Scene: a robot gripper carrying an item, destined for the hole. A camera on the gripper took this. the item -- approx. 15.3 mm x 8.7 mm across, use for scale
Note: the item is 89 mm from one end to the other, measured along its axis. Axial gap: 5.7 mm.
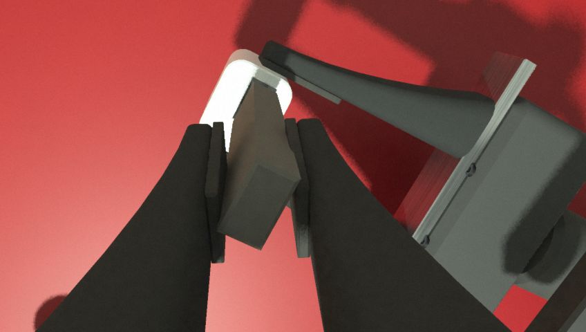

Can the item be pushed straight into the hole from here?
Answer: Yes. It's lined up and straight, so guide it straight in.
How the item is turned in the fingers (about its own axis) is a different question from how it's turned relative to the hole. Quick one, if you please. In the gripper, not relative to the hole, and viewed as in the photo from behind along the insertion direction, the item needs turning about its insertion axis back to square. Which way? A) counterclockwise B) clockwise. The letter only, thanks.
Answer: A
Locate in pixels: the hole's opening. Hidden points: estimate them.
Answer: [254, 104]
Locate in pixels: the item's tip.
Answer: [254, 107]
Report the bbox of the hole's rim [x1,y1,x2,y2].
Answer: [232, 77, 277, 130]
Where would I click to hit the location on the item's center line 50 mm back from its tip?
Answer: [256, 147]
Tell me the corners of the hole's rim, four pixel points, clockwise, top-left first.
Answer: [253, 77], [277, 89], [256, 130], [232, 118]
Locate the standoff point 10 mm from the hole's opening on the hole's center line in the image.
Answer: [254, 109]
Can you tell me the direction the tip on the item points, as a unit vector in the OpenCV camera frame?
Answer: [-0.07, -0.30, 0.95]
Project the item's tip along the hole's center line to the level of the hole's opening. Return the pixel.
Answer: [254, 104]
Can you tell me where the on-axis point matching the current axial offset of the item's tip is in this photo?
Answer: [254, 107]
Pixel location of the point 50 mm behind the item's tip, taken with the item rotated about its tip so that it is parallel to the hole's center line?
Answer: [256, 147]
